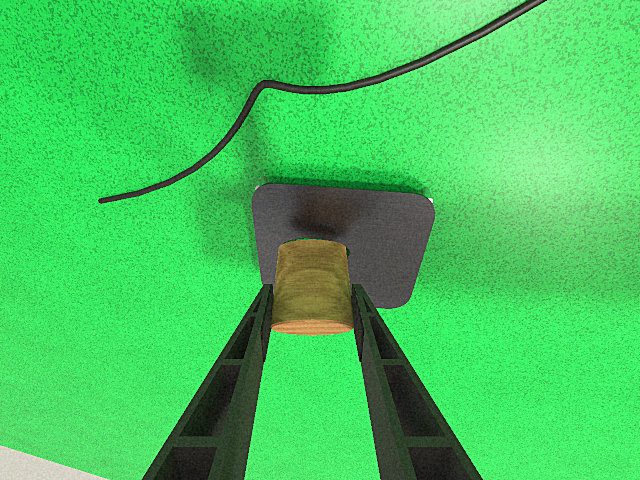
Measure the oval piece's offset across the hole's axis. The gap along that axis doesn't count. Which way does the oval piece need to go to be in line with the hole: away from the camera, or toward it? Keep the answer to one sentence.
It needs to go away from the camera.

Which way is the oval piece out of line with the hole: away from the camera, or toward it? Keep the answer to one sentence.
It is out of line toward the camera.

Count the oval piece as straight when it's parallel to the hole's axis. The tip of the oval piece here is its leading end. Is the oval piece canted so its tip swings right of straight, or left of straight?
Left

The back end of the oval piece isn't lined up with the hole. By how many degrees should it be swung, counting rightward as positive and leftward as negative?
-9°

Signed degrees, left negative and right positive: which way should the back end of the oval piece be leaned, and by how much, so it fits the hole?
-9°

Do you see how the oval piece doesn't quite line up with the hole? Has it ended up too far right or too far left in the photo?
It's ended up too far left.

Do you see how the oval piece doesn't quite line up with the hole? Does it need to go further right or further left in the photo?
It needs to go further right.

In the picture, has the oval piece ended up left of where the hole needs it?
Yes

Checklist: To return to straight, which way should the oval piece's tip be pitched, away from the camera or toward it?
The tip should be pitched 6° away from the camera.
